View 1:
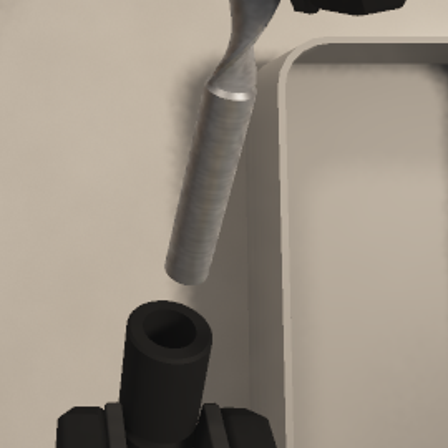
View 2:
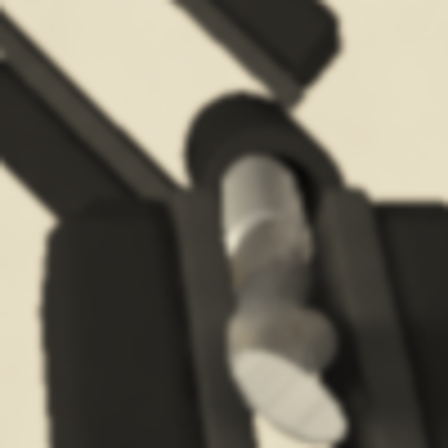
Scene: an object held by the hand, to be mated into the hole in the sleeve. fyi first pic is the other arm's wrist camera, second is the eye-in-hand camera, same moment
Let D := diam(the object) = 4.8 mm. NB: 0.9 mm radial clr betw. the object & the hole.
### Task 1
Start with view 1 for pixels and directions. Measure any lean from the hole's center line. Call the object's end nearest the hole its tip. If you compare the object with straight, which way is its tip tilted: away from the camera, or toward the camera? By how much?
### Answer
Away from the camera, 3 degrees
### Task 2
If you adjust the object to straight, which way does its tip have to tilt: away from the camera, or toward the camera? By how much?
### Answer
Toward the camera, 3 degrees
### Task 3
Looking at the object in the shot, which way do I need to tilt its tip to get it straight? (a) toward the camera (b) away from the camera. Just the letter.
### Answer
a
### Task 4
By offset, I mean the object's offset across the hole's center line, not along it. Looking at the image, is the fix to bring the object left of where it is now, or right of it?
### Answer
The fix is to bring it left.
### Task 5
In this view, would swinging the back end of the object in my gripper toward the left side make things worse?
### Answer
No
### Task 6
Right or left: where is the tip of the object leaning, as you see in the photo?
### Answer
left
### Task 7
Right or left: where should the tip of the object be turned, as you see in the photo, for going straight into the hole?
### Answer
right
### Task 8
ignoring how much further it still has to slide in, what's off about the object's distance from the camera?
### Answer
it's too close
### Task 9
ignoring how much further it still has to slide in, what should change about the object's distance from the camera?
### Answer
make it farther
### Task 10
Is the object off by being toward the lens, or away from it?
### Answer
Toward the lens, 3.3 mm.
